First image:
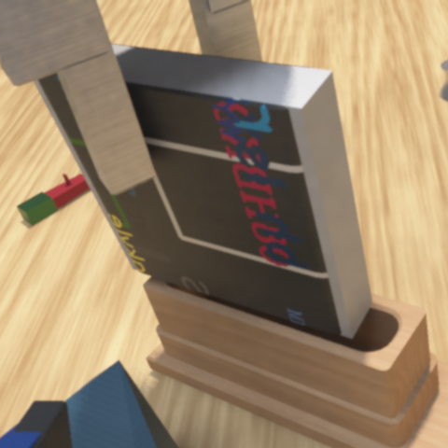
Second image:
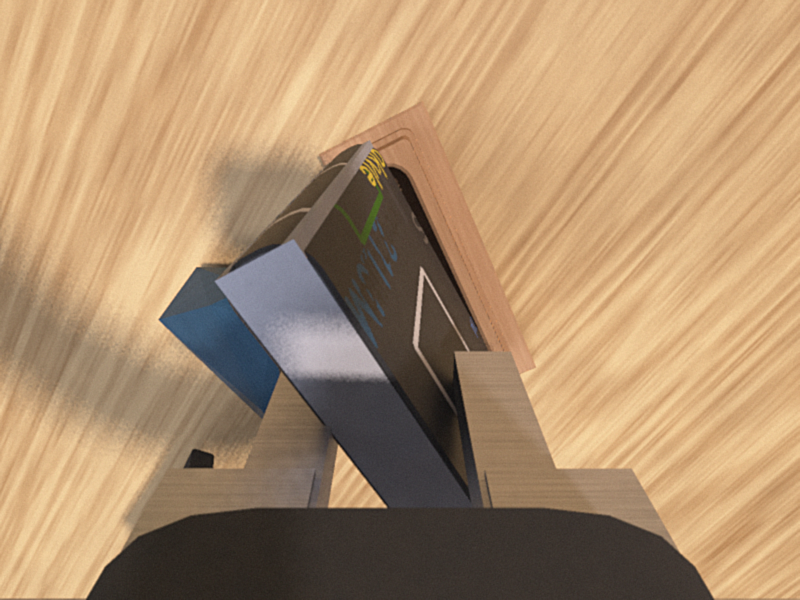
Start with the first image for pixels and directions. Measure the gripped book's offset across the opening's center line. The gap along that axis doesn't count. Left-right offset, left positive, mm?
8.2 mm

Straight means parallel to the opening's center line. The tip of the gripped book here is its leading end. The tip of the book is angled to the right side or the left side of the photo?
It is angled to the right side.

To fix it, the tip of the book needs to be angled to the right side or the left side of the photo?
It needs to be angled to the left side.

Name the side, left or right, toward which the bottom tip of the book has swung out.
right

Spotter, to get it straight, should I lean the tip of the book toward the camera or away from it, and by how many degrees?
Toward the camera, 7°

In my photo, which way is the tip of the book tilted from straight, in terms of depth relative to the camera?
Away from the camera

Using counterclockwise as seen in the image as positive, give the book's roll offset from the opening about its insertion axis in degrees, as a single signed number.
3

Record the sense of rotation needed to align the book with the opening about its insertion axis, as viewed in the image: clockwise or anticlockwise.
clockwise

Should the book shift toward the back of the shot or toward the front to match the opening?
Toward the front

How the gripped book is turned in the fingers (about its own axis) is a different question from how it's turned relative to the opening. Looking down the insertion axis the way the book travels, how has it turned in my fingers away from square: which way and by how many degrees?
Counterclockwise, 29 degrees

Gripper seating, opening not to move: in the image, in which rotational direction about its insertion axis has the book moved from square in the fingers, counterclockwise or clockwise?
Counterclockwise

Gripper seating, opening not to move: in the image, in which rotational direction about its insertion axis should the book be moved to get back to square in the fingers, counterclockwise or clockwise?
Clockwise
